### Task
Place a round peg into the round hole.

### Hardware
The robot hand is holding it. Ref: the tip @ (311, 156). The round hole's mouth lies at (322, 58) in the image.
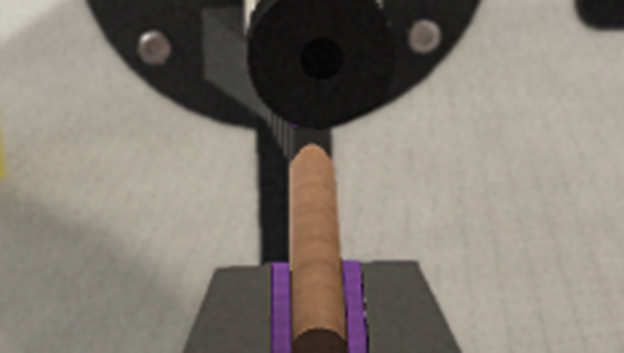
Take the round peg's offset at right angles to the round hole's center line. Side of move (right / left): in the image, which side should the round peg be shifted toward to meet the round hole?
Right

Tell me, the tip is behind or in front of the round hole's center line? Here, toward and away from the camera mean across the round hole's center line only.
Behind

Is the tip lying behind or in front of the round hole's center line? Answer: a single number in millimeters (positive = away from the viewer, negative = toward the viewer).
4

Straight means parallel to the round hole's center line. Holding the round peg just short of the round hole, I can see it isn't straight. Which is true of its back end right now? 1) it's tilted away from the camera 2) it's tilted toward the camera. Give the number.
1

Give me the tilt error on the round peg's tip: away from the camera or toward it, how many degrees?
Toward the camera, 8°

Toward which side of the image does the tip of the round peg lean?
Right

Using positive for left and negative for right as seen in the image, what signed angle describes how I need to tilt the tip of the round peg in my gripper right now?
3°

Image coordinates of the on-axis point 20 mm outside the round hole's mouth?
(336, 130)

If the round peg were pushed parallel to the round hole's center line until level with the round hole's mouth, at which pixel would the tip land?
(302, 94)

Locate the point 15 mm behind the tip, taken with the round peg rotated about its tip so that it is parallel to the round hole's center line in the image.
(322, 228)

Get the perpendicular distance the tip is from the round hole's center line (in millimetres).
5
